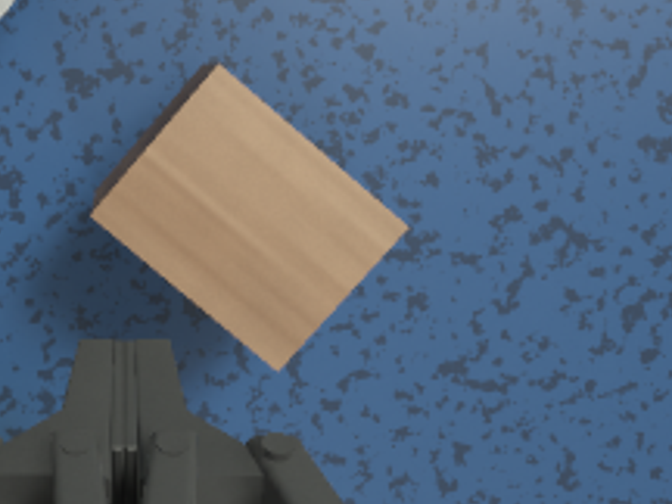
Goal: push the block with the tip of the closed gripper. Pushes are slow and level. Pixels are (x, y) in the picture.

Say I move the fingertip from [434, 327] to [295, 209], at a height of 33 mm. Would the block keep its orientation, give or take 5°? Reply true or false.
false
